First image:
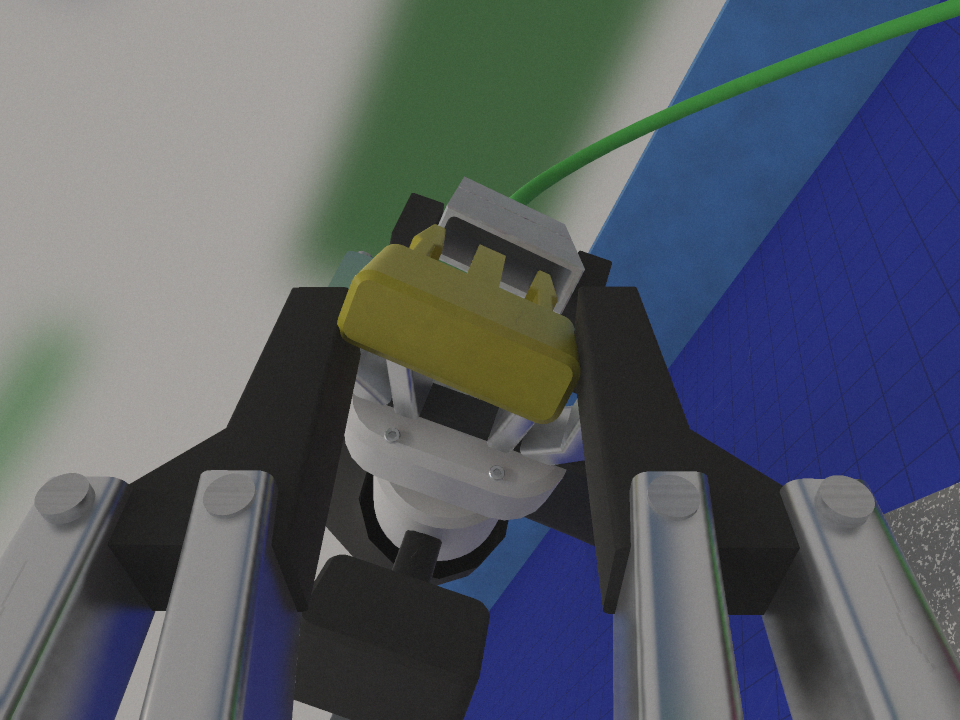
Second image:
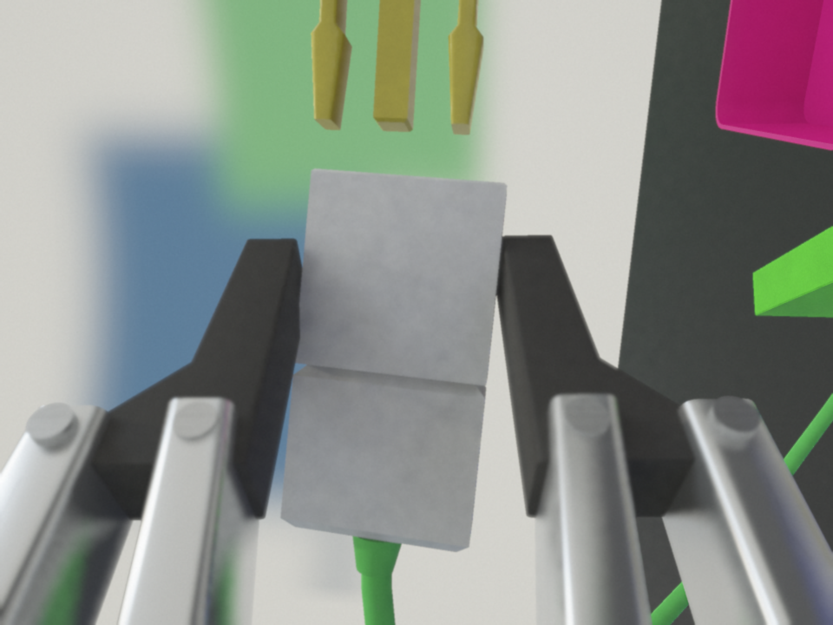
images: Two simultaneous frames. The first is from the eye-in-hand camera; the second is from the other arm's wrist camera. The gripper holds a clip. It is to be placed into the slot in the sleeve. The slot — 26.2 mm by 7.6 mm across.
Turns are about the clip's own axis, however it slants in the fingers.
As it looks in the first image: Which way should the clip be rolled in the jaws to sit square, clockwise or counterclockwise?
Counterclockwise
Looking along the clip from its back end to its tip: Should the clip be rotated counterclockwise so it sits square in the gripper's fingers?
Yes
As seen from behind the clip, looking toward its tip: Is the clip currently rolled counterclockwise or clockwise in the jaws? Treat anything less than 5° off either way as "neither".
Clockwise
